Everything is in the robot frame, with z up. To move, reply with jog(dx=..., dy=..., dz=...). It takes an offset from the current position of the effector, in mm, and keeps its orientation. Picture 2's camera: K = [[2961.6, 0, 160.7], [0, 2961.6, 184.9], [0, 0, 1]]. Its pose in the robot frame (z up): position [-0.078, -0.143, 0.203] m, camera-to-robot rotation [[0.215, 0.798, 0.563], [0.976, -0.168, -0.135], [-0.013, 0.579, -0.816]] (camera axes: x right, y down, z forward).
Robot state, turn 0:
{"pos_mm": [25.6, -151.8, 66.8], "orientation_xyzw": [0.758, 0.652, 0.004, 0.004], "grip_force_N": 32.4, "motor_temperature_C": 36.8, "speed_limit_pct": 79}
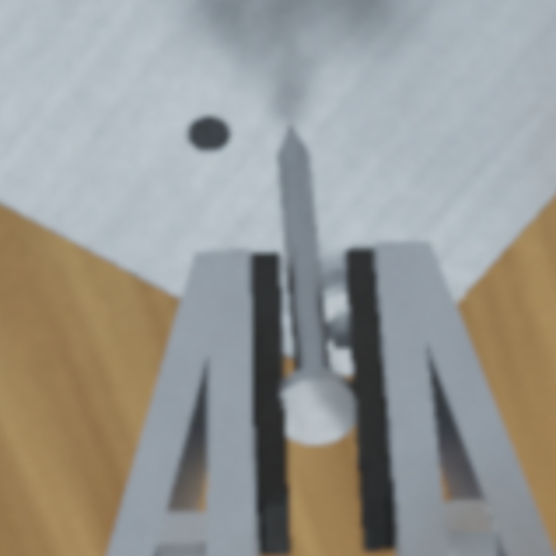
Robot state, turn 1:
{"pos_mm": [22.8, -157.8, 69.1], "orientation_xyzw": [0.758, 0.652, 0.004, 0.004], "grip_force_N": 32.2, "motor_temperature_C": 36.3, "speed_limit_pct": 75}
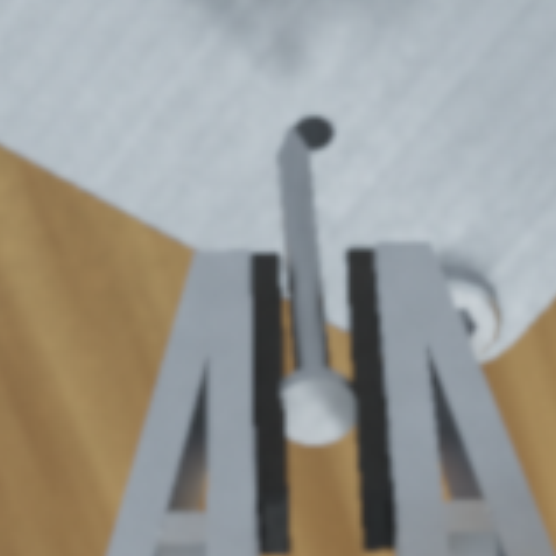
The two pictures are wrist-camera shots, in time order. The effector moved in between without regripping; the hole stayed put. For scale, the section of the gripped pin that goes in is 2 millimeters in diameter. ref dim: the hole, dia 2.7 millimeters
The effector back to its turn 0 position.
jog(dx=2.8, dy=6.0, dz=-2.3)

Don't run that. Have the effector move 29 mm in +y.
jog(dx=0.0, dy=29.0, dz=0.0)
